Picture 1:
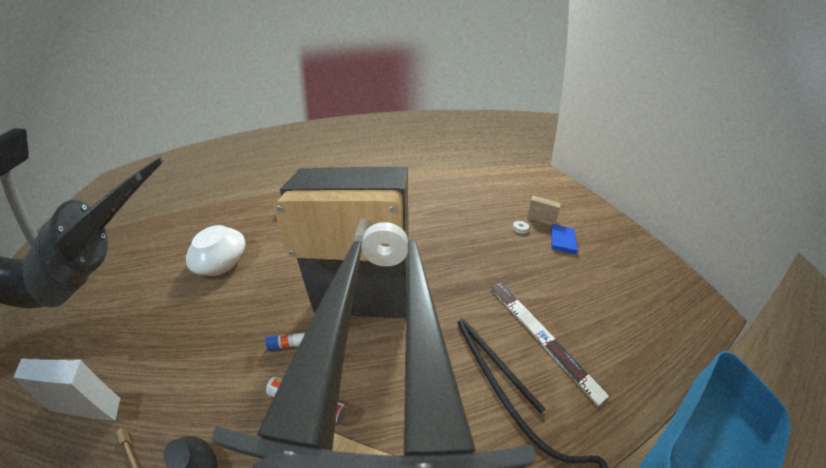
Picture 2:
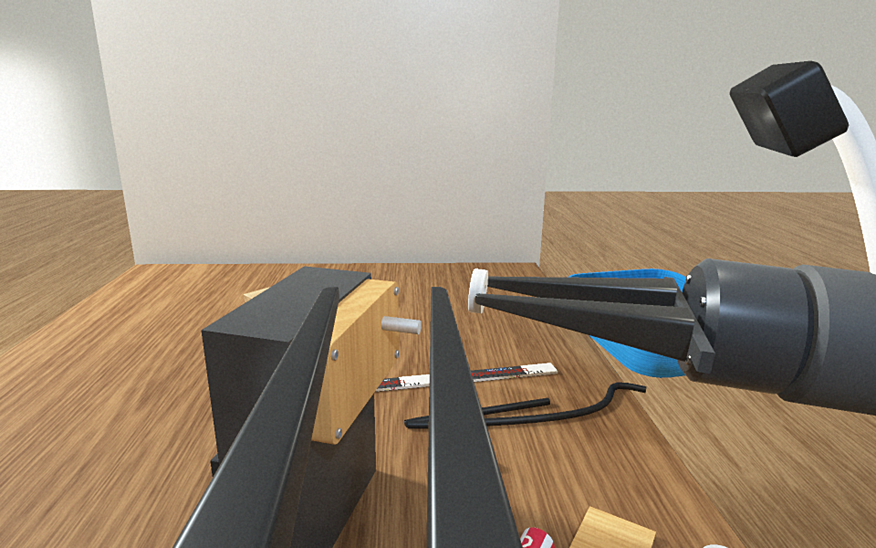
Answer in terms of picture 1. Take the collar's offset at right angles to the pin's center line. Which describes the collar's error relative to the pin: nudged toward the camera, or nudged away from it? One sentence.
It's nudged toward the camera.
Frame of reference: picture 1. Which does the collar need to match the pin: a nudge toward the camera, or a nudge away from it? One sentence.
It needs a nudge away from the camera.
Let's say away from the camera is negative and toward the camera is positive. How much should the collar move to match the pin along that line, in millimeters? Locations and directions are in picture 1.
-22 mm
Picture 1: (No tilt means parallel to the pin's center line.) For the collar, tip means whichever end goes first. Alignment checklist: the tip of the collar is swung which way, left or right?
left
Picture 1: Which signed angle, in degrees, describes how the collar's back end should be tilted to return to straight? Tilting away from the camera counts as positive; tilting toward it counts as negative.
-2°
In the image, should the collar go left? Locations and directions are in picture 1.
Yes
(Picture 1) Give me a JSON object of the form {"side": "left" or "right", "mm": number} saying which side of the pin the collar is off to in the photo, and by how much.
{"side": "right", "mm": 15}
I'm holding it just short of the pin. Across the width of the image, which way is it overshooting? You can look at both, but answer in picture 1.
To the right.
